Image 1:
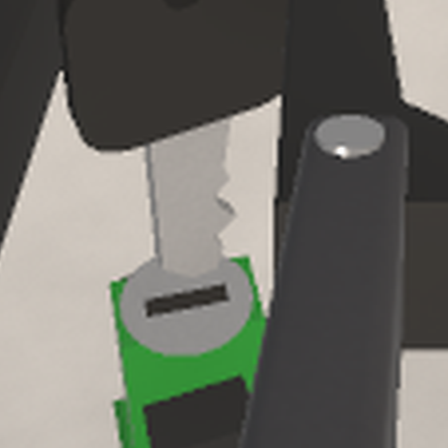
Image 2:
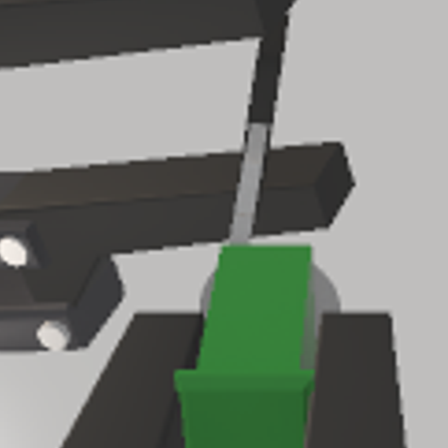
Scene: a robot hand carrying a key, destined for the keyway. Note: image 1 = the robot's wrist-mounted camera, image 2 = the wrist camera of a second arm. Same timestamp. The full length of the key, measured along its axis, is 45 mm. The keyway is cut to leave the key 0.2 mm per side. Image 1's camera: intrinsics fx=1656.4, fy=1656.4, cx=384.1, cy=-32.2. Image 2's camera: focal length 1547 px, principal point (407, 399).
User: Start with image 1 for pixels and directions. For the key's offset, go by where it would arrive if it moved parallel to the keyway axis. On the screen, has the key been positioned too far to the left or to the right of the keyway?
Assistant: It has been positioned too far to the right.

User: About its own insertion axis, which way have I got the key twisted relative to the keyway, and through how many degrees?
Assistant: Counterclockwise, through 10.9 degrees.

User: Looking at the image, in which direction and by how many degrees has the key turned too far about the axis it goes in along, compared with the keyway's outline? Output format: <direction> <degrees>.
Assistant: counterclockwise 10.9

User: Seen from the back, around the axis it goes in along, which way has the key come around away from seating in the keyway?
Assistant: Counterclockwise

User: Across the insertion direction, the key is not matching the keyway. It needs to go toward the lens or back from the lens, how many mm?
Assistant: Back from the lens, 4 mm.

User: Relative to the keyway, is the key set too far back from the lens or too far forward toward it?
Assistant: Too far forward toward the lens, 4 mm.

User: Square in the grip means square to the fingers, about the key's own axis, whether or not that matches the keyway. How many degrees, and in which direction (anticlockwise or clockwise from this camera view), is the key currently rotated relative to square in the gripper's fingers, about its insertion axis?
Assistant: 25.1°, anticlockwise

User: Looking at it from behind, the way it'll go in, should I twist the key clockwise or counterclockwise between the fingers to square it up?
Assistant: clockwise
